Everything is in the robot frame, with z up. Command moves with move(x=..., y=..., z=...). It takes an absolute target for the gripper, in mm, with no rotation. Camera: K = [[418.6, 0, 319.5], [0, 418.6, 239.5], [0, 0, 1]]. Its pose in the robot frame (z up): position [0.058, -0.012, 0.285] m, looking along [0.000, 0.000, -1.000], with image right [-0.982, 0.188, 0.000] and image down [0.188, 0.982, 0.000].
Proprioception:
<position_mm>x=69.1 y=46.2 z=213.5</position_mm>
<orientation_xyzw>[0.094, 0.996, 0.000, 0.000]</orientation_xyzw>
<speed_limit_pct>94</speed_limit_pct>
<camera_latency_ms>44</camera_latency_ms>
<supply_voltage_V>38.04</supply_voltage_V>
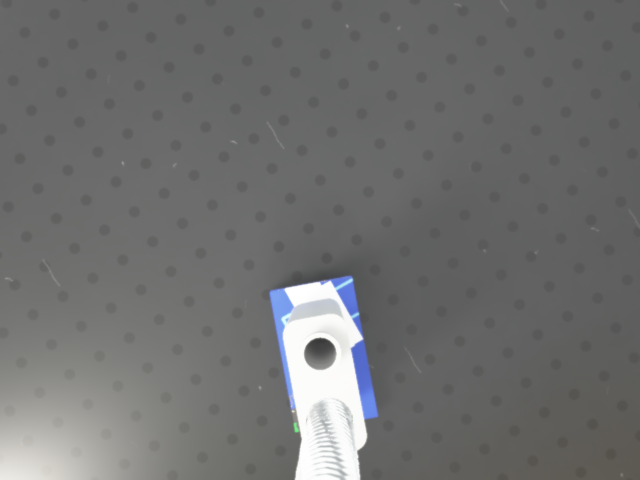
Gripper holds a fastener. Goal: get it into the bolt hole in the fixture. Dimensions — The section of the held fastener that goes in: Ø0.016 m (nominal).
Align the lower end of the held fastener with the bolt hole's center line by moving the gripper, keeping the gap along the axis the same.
move(x=71.9, y=44.4, z=213.5)
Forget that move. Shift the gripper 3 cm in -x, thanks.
move(x=39.1, y=46.2, z=213.5)
